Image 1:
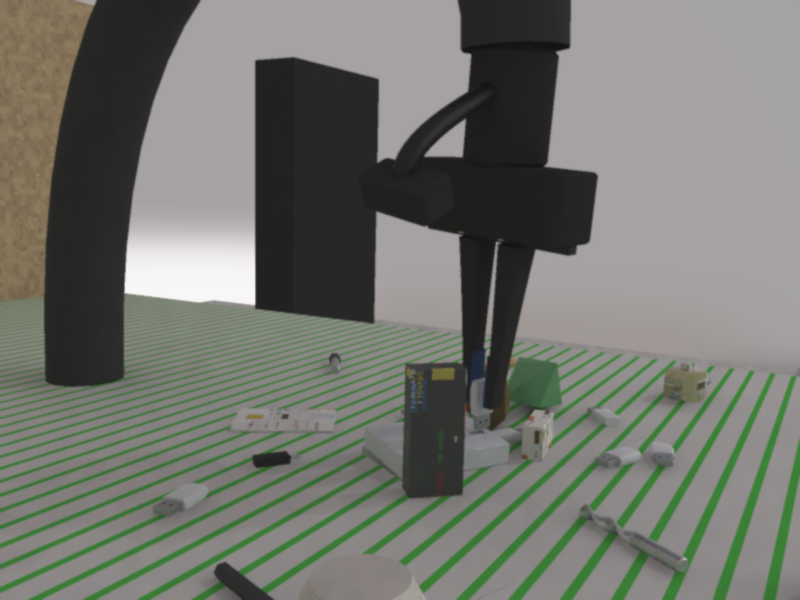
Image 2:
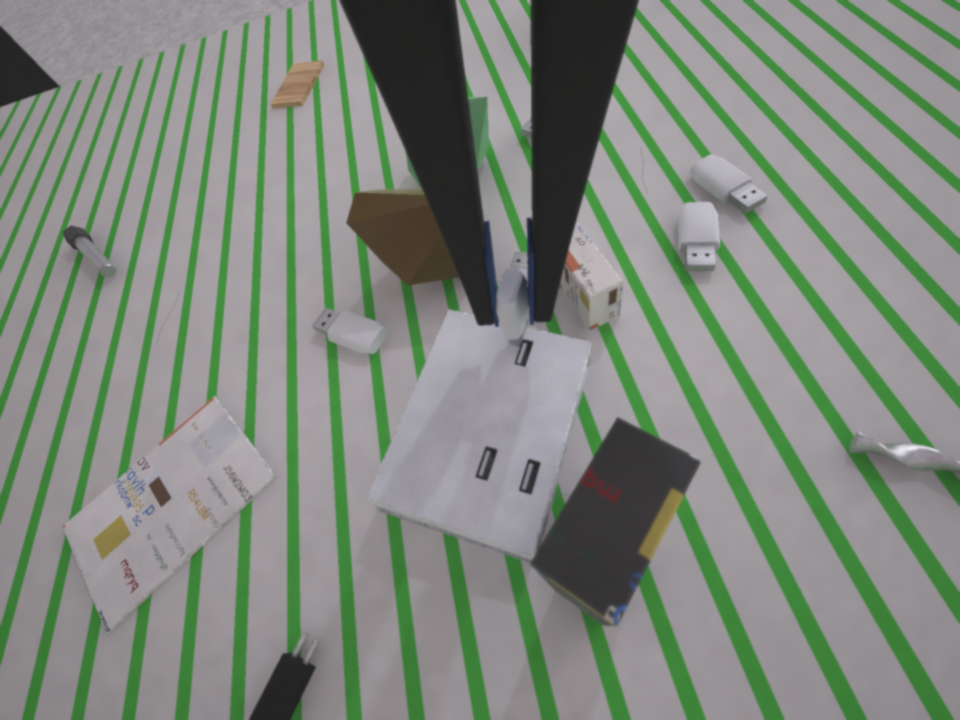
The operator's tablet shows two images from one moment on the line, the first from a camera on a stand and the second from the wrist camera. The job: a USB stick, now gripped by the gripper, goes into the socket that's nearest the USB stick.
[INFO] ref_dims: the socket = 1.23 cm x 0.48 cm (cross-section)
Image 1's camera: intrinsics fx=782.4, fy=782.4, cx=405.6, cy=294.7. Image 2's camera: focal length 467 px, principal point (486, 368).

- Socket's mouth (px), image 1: (476, 432)
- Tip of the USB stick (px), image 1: (481, 427)
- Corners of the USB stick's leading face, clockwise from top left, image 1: (473, 428), (486, 424), (490, 426), (476, 430)
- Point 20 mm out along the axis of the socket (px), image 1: (479, 407)
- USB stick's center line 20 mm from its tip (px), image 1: (481, 402)
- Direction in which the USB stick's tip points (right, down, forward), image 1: [0.03, 0.97, 0.25]
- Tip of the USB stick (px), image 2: (518, 333)
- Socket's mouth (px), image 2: (524, 352)
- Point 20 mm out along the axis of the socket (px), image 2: (522, 326)
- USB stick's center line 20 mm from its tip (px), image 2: (514, 310)
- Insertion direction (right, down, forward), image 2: [0.10, 0.45, 0.89]
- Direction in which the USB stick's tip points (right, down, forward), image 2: [0.15, 0.36, 0.92]
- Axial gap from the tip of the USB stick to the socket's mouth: 1.5 mm
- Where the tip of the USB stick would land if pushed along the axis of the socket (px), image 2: (519, 335)
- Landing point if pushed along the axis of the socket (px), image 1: (481, 429)
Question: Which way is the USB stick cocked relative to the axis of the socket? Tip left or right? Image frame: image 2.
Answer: Right
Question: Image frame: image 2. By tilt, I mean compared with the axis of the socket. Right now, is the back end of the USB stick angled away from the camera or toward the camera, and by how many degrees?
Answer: Toward the camera, 6 degrees
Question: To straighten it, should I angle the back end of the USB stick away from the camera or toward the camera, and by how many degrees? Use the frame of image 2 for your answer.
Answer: Away from the camera, 6 degrees
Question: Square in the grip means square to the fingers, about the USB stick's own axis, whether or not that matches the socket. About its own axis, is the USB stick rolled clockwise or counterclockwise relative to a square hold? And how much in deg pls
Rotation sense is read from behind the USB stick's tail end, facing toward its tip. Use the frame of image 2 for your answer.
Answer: 19 degrees clockwise
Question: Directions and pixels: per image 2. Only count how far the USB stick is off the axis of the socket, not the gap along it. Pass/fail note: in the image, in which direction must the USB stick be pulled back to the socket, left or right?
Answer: Right
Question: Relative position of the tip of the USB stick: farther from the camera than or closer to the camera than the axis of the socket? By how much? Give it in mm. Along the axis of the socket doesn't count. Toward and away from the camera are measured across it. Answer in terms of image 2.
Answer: 8.5 mm farther
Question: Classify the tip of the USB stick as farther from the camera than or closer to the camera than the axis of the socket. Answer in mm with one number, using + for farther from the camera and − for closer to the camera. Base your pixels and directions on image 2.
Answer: 8.5
